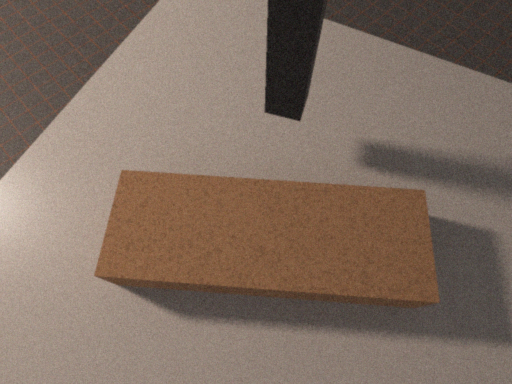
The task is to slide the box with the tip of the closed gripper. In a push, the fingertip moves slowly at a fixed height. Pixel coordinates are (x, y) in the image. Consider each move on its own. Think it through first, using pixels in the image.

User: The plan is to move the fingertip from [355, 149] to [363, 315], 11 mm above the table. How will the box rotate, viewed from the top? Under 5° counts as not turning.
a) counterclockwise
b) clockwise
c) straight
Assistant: Center of mass: [266, 238]
Looking along the push, its line passes 51 mm left of the center of mass.
Pushing on the left turns it clockwise.
Answer: b

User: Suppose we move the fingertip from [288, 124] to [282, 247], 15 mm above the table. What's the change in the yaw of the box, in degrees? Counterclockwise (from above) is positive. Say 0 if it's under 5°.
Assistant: Center of mass: [266, 238]
Looking along the push, its line passes 9 mm left of the center of mass.
Pushing on the left turns it clockwise.
Answer: -16

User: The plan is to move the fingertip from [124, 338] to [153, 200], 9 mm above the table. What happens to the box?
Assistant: Center of mass: [266, 238]
Looking along the push, its line passes 68 mm left of the center of mass.
Pushing on the left turns it clockwise.
Answer: It slides, and turns clockwise by about 30° (seen from above).
